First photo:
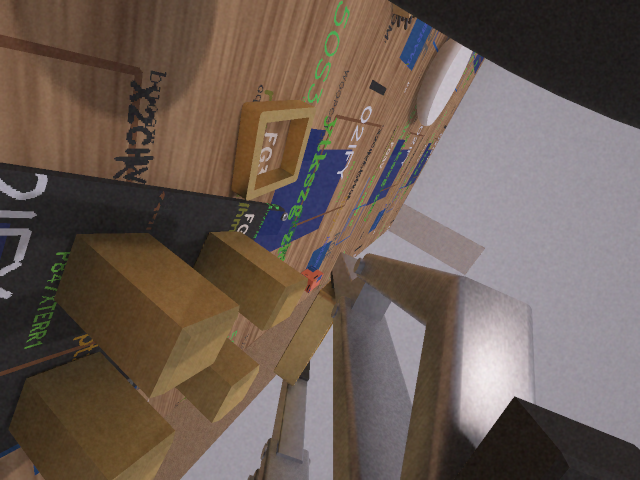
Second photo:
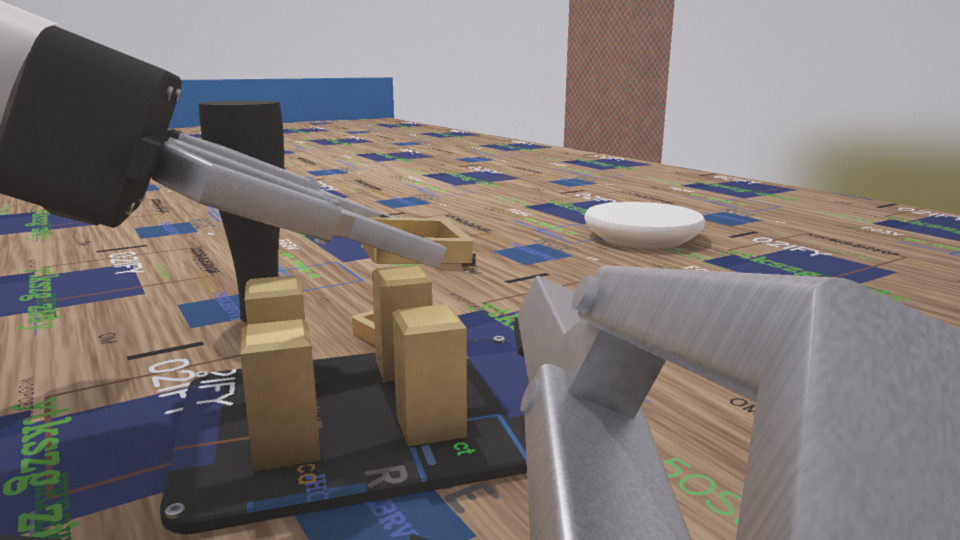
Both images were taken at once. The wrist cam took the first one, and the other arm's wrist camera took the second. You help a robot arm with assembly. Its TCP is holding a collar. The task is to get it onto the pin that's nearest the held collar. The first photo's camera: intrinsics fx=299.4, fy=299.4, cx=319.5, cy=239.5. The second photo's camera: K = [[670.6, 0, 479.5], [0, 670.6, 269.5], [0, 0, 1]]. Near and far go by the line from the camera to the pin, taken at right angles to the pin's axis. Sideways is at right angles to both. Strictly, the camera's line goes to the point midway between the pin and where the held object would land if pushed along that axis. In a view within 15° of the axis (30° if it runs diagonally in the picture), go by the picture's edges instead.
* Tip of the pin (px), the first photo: (289, 305)
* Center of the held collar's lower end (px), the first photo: (311, 315)
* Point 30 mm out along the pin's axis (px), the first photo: (344, 346)
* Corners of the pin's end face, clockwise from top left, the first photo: (289, 292), (307, 284), (289, 316), (270, 328)
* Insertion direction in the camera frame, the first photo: [-0.81, -0.52, 0.29]
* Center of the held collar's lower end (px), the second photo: (412, 250)
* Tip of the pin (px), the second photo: (400, 272)
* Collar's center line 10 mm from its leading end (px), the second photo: (414, 228)
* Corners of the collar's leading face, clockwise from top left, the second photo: (356, 238), (445, 239), (472, 263), (373, 264)
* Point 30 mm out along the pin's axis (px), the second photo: (398, 206)
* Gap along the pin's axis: 9.8 mm
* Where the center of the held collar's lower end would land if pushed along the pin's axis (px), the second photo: (413, 271)
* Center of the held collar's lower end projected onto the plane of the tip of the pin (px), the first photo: (295, 302)
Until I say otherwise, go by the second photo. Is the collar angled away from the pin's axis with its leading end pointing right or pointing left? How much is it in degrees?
Left, 5°
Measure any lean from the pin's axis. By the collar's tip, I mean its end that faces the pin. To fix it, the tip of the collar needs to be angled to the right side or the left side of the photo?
It needs to be angled to the right side.
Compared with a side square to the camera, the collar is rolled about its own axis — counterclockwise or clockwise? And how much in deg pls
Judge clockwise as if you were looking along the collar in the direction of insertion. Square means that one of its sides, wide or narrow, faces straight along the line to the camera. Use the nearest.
Counterclockwise, 15°
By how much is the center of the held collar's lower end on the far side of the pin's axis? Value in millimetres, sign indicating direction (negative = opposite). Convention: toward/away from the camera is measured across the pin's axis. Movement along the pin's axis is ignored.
1.0
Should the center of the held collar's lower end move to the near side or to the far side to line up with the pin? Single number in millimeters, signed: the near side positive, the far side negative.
1.0
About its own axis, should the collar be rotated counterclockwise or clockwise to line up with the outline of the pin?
Clockwise
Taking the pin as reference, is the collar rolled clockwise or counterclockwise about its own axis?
Counterclockwise
